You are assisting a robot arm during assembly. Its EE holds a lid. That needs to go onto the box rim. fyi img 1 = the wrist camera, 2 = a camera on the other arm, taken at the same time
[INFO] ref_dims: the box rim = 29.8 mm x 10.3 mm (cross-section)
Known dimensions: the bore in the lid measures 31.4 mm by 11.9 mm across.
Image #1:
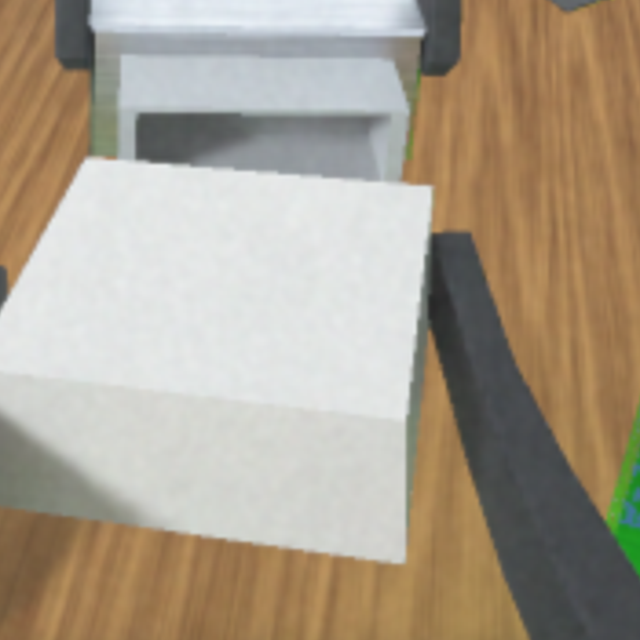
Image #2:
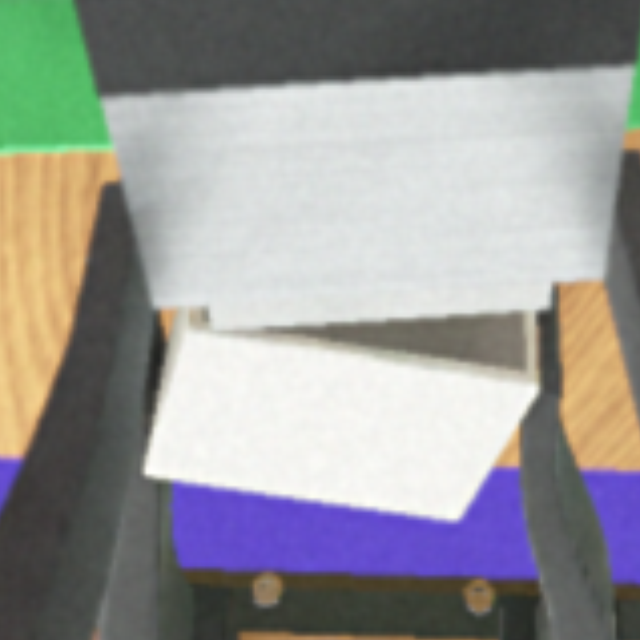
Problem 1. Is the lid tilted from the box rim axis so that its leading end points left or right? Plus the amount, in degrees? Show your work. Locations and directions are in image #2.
Leading end at x=370, y=288
20 mm back along its center line: x=327, y=388
If it were straight, that would be at x=376, y=386
The difference has a component of 49.0 px left
At about 9.46 px/mm, that's 49.0 / 9.46 = 5.2 mm
Its tail end leans asin(5.2 / 20) = 15° that way, so its leading end points right
Answer: Right, 15°
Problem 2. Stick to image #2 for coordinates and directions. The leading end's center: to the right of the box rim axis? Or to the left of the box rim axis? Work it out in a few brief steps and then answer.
Leading end at x=370, y=288, box rim at x=378, y=265
Gap along the axis ≈ 9.3 mm
Pushed straight on, it lands at x=367, y=236
Its miss has a component of 10.0 px left
Scale that way ≈ 10.86 px/mm
Offset = 10.0 / 10.86 = 0.9 mm
Answer: Left
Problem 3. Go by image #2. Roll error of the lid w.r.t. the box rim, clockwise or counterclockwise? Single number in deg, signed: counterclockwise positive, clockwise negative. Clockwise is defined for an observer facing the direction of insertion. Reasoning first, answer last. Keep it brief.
Across its leading end, its midline runs from x=198, y=260 to x=536, y=316
Matched to the box rim, that would run from x=196, y=275 to x=535, y=300
So it's rolled about 5° counterclockwise
Answer: 5
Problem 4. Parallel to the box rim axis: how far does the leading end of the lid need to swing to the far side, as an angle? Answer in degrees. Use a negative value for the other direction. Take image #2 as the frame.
0
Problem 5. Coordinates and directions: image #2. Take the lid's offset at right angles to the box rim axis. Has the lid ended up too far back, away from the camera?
Yes
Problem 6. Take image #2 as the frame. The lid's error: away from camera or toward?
Away from the camera.
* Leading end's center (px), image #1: x=257, y=231
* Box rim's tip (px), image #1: x=262, y=150
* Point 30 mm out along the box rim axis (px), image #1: x=289, y=363
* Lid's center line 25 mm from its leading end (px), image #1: x=198, y=421
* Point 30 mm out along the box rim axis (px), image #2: x=386, y=417
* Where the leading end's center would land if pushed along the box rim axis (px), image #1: x=251, y=174
